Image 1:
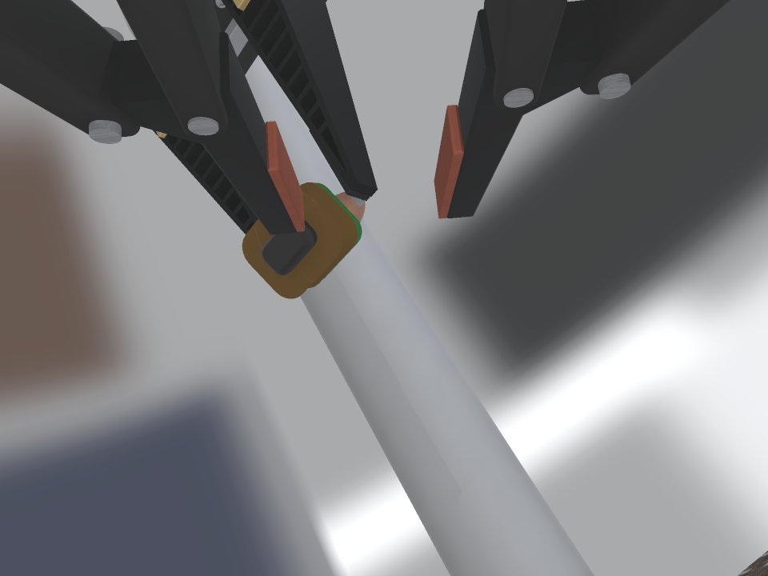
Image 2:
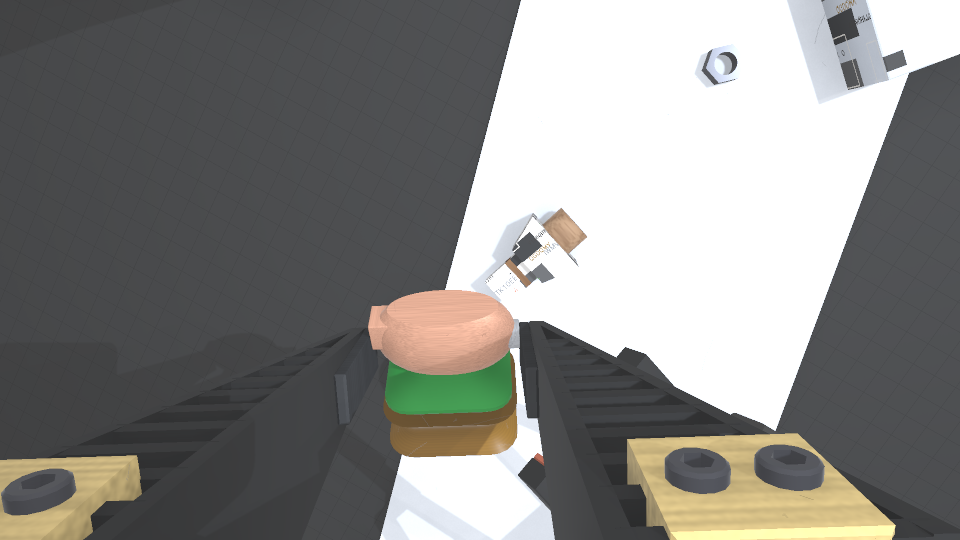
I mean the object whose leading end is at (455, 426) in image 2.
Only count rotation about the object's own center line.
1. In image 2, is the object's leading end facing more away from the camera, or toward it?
Away
